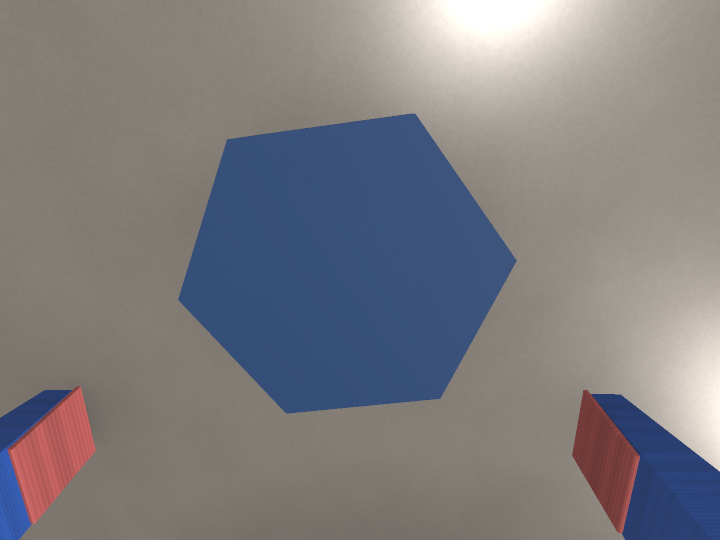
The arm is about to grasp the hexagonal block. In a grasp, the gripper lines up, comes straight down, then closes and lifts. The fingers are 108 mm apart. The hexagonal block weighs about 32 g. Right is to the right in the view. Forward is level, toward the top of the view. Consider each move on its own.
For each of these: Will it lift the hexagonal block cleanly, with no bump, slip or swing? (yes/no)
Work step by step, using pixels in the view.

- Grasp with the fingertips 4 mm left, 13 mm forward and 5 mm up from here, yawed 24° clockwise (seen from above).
Open fingertips: [40, 282] and [542, 476]
Their height above the table: 9 mm
Way in: clear.
The fingers overlap it by 8 mm from their tips.
They meet a corner or a slope.
That's too steep for friction to hold.
Answer: no

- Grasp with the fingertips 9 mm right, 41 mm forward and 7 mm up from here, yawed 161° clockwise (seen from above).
Open fingertips: [103, 339] and [685, 151]
Their height above the table: 10 mm
Way in: clear.
The fingers overlap it by 7 mm from their tips.
Width at the pads: 54 mm
Once gripped, the pads press on it head-on.
Weight: about 32 g
Center of mass: [346, 264], 1 mm horizontally from the middle of where it's gripped
The pads can hold that.
Answer: yes

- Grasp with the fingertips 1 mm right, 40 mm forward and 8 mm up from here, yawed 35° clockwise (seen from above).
Open fingertips: [38, 67] and [556, 407]
Their height above the table: 11 mm
Way in: clear.
The fingers overlap it by 6 mm from their tips.
Width at the pads: 52 mm
Once gripped, the pads press on it about 10° from head-on.
Weight: about 32 g
Center of mass: [346, 264], 1 mm horizontally from the middle of where it's gripped
The pads can hold that.
Answer: yes

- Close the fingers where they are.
Open fingertips: [89, 418] and [577, 423]
Their height above the table: 3 mm
Way in: clear.
Between the pads: nothing. They close 3 mm to the side of it.
Answer: no

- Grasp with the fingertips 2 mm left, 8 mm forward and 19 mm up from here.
Open fingertips: [7, 446] and [622, 453]
Their height above the table: 22 mm
Way in: clear.
Between the pads: nothing. They close 5 mm short of it.
Answer: no
